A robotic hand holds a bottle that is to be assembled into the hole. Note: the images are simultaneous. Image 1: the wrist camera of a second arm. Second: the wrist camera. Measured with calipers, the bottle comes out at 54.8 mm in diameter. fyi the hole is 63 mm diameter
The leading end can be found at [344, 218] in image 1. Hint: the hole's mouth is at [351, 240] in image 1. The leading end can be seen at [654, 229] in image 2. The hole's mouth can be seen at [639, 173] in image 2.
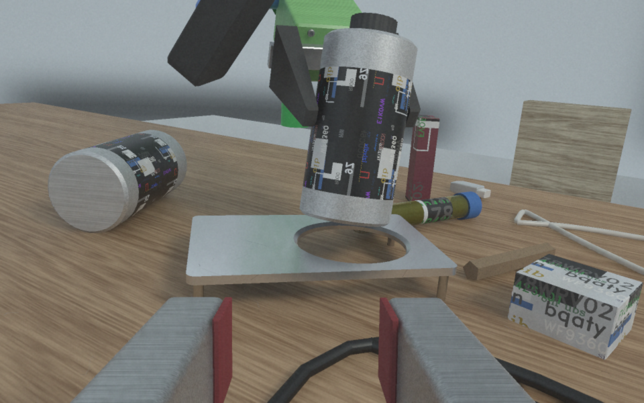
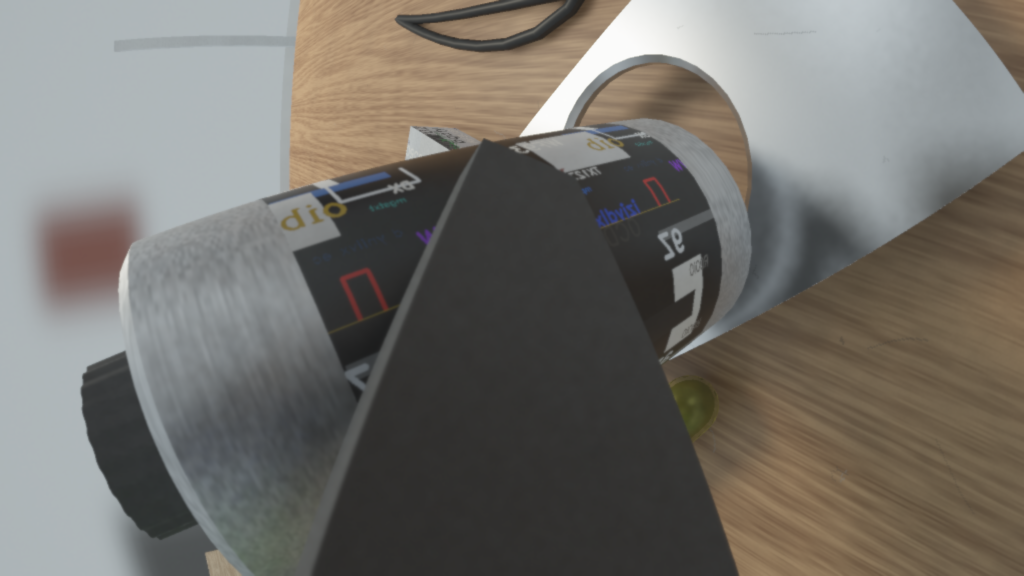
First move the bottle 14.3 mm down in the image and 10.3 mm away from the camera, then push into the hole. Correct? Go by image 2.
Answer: Not yet. That move goes the wrong way. Tilt the bottle's rear end 12 degrees up in the image, pivoting on its leading end. Move the bottle 14.3 mm up in the image and 10.3 mm away from the camera. Then push it straight in.
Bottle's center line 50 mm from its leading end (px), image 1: [356, 135]
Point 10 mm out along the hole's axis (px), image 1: [353, 223]
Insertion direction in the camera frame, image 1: [-0.06, 0.96, 0.27]
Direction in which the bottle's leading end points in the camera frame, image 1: [-0.15, 0.99, 0.08]
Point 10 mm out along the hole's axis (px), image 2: [615, 172]
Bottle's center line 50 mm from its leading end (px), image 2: [491, 298]
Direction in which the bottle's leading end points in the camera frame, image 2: [0.78, -0.33, 0.53]
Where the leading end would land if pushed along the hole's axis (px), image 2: [670, 228]
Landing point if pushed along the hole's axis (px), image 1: [343, 229]

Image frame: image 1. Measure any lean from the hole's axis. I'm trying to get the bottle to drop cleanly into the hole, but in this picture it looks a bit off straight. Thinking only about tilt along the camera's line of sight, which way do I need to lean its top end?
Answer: Toward the camera

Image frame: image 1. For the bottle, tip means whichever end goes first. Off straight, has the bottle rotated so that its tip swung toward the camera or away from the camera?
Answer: Toward the camera
